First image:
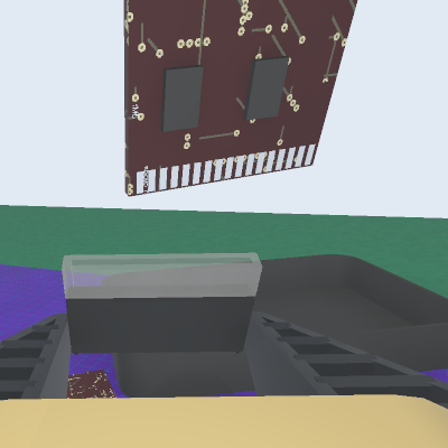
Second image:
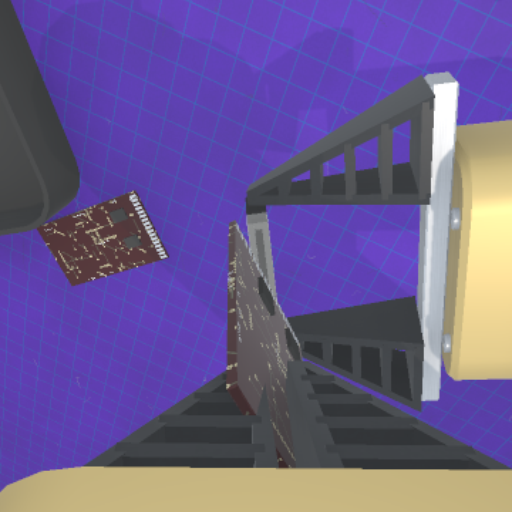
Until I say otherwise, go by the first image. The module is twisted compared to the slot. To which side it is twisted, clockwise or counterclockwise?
Counterclockwise
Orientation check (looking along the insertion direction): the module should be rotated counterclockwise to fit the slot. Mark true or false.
False
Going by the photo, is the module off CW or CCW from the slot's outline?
It's off 19° CCW.
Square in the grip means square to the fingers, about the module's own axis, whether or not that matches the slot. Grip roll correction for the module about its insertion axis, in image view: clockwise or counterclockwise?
clockwise
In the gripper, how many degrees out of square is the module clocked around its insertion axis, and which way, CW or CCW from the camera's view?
28° CCW
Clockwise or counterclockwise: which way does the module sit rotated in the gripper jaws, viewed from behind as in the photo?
Counterclockwise
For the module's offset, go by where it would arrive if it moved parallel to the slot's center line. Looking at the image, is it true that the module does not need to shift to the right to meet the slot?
Yes
